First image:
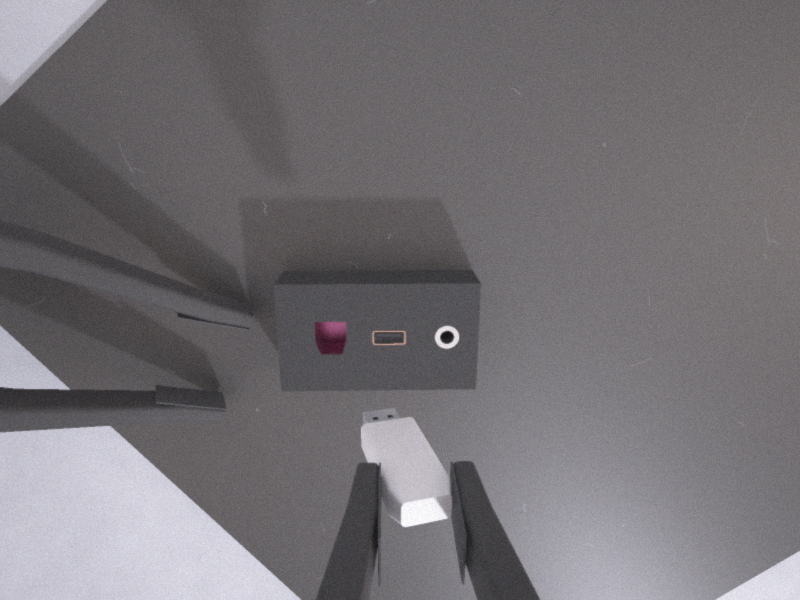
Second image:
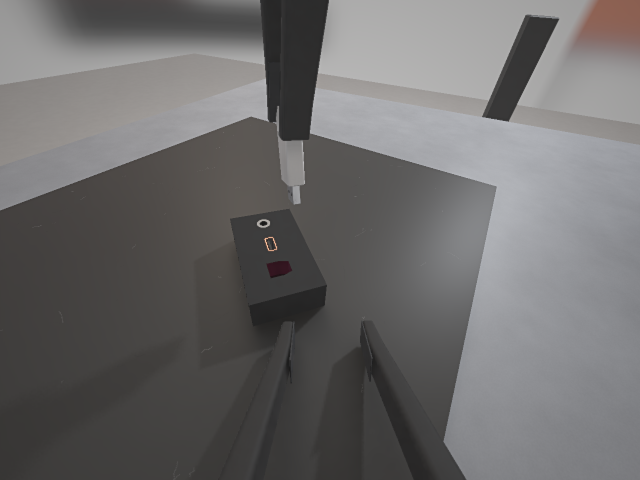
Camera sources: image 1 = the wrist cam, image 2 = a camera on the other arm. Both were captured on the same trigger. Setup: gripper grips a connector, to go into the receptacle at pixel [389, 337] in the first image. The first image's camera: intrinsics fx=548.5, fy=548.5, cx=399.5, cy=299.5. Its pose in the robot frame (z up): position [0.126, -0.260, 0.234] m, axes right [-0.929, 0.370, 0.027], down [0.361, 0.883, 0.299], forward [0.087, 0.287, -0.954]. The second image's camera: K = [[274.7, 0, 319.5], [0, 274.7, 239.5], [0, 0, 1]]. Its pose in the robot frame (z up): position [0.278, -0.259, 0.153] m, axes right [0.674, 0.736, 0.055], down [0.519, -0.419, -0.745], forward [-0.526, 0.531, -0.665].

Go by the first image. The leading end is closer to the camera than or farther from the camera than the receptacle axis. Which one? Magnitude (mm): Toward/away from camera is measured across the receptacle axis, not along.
16.1 mm farther

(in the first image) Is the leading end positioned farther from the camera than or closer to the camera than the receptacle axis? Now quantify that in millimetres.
16.1 mm farther

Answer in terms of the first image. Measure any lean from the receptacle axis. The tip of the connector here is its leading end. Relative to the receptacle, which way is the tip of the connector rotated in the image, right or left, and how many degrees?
Left, 15 degrees

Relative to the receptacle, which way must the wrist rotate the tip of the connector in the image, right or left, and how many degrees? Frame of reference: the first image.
Right, 15 degrees

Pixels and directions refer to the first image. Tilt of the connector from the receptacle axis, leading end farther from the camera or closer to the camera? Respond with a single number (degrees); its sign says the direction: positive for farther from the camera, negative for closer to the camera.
-1

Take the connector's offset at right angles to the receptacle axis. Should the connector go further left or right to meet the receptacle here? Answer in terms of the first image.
right
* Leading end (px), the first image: [378, 415]
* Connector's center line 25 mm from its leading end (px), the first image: [398, 453]
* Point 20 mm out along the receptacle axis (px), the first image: [389, 357]
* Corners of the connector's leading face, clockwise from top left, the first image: [362, 411], [394, 407], [394, 418], [362, 423]
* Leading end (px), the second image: [294, 201]
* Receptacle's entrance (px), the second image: [270, 243]
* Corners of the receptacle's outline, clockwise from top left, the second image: [265, 238], [272, 237], [276, 249], [269, 250]
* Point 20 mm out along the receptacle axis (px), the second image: [268, 221]
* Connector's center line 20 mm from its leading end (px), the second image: [292, 168]
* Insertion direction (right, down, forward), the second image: [-0.05, 0.75, 0.66]
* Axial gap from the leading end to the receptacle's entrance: 35.2 mm
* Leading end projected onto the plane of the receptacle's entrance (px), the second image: [294, 243]
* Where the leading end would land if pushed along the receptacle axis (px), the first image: [379, 373]
